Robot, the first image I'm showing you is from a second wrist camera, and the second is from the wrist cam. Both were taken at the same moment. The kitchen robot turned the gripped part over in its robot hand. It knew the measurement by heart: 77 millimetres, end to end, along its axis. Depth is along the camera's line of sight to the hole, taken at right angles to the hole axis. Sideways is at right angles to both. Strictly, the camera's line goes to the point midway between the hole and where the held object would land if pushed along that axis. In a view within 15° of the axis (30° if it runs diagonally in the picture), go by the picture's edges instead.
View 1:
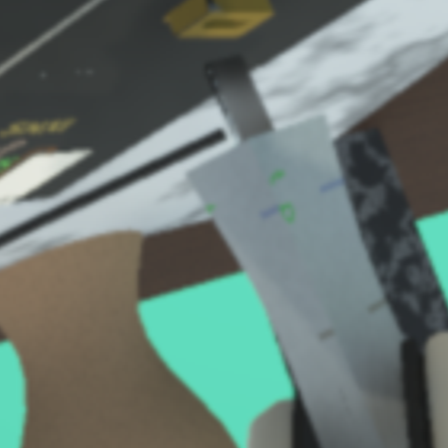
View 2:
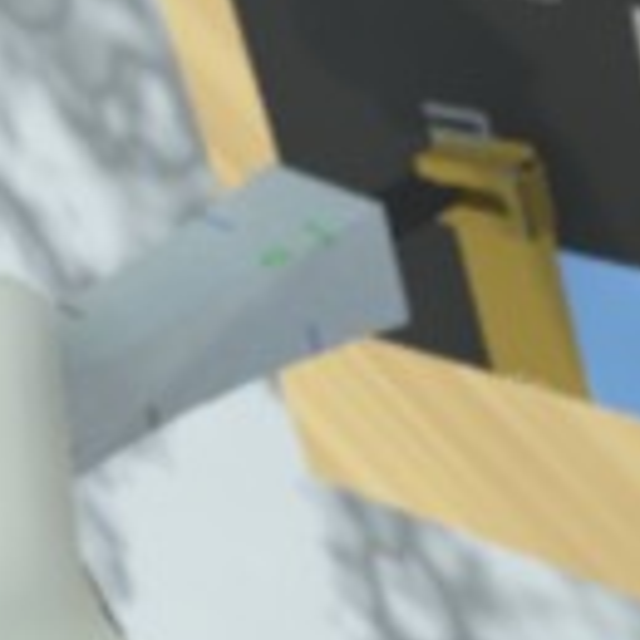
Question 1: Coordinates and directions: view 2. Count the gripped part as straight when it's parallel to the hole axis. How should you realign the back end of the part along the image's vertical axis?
Tilt it down

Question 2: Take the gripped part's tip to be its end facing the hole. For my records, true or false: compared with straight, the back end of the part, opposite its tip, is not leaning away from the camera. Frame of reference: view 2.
False
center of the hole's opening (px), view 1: (225, 24)
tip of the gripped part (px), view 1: (220, 60)
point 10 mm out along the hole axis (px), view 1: (266, 137)
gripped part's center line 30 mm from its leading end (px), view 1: (372, 409)
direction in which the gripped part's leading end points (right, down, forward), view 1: [-0.41, -0.89, 0.19]
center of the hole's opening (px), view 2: (474, 198)
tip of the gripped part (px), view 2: (436, 186)
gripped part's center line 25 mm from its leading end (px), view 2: (76, 382)
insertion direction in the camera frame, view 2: [0.71, -0.48, 0.52]
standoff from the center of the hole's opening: 2.3 mm
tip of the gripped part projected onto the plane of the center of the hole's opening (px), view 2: (461, 167)
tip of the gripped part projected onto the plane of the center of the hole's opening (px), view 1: (211, 35)

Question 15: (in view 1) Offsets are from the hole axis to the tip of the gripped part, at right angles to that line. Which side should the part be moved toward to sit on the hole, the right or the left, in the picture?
right

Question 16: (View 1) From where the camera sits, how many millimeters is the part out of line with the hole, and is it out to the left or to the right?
1.4 mm, to the left
